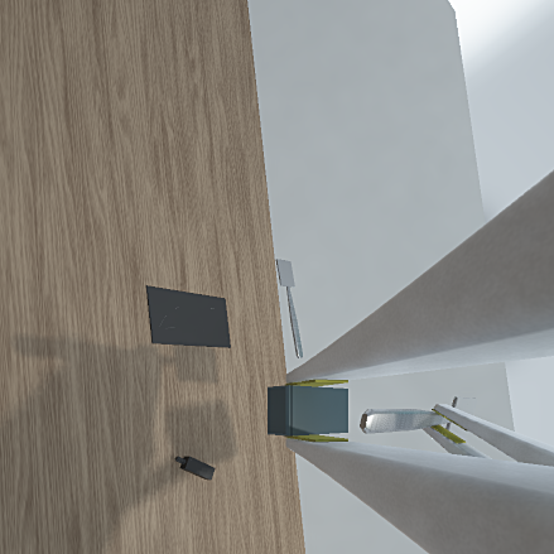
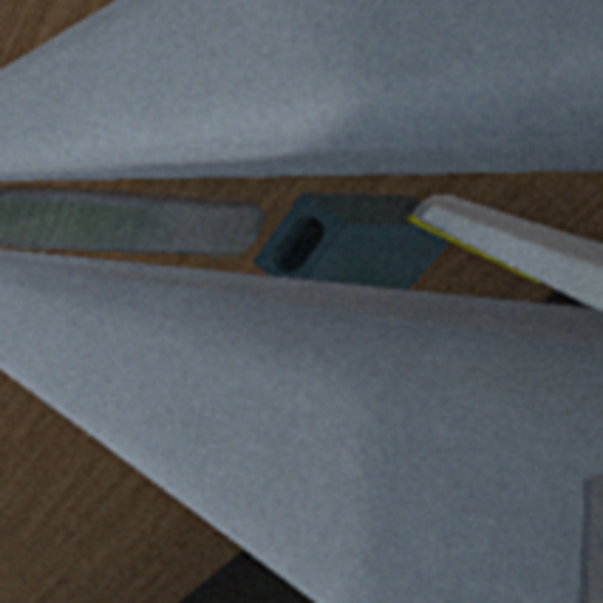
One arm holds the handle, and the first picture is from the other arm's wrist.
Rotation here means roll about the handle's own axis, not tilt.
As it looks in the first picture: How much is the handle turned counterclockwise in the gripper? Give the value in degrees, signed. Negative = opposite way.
+20
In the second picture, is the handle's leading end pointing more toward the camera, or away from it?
away
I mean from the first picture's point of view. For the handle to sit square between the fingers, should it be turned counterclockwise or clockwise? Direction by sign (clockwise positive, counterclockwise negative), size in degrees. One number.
+20
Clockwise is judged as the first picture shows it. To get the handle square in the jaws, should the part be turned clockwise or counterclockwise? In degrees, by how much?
clockwise, 20°
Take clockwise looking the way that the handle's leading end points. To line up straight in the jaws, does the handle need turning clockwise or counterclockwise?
counterclockwise
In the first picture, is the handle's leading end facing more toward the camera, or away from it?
toward
